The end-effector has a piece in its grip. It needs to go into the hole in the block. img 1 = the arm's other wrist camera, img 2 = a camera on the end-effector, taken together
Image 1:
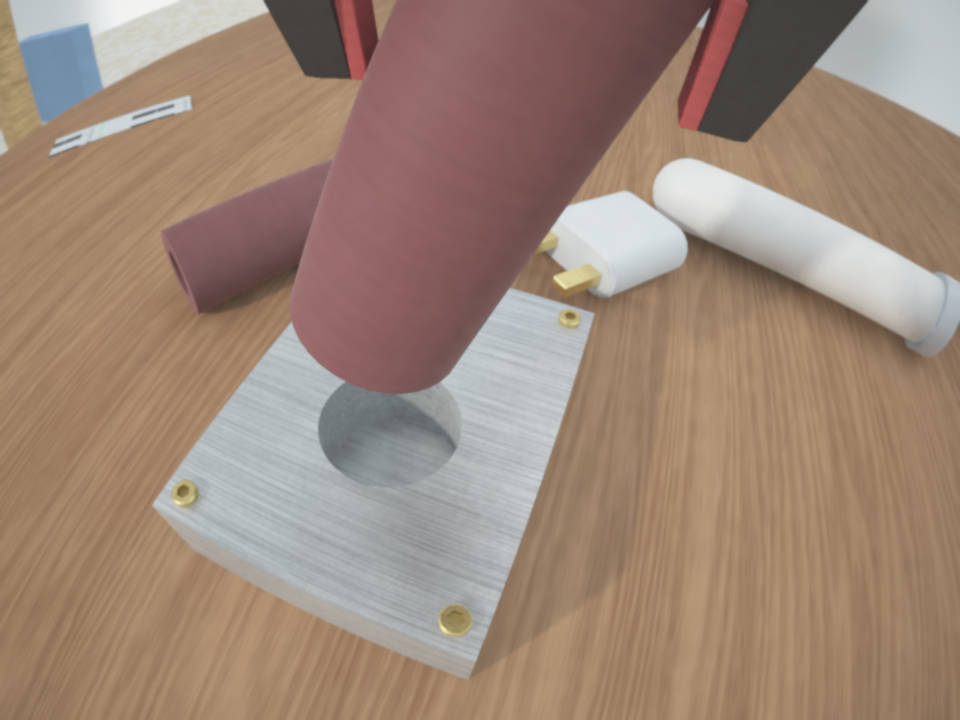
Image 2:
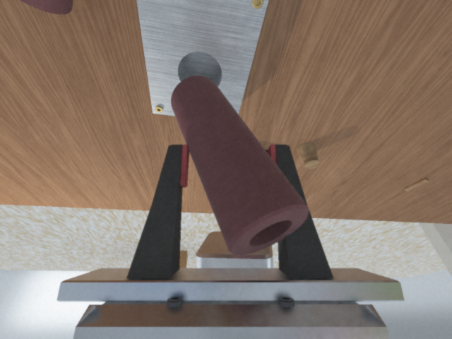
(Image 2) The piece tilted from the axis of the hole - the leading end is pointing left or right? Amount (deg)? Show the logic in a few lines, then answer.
Leading end at (196, 100)
50 mm back along its center line: (229, 159)
If it were straight, that would be at (186, 169)
The difference has a component of 40.4 px right
At about 2.32 px/mm, that's 40.4 / 2.32 = 17.4 mm
Its tail end leans asin(17.4 / 50) = 20° that way, so its leading end points left
Final answer: left, 20 degrees
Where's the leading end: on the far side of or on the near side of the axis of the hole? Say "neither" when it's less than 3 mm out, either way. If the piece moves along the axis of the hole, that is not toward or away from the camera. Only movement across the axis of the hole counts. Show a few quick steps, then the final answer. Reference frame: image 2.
Image 2: leading end at (196, 100), hole at (200, 74)
Image 1: leading end at (378, 317), hole at (389, 422)
Let g be the gap along the axis, d the offset away from image 2's camera, and s the offset to the right in image 2
s ≈ 0.0 mm
In image 2 it looks 14.1 mm out along the axis: 0.48 g + 0.88 d = 14.1
In image 1 it looks 16.9 mm out along the axis: 0.58 g - 0.67 d - 0.47 s = 16.9
Solving: g = 29.2 mm, d = 0.1 mm
Final answer: neither
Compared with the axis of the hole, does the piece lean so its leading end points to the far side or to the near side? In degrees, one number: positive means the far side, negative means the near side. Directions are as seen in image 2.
8
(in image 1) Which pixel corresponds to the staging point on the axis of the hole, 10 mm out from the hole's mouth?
(386, 392)
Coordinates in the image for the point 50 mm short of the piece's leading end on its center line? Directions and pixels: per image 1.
(531, 27)
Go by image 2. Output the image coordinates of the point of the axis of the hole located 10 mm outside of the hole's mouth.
(198, 82)
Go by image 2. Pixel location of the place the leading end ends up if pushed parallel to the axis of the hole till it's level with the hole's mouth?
(200, 74)
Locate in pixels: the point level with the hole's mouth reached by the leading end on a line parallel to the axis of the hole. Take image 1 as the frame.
(389, 422)
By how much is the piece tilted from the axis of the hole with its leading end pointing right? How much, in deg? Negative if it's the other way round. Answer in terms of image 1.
-21
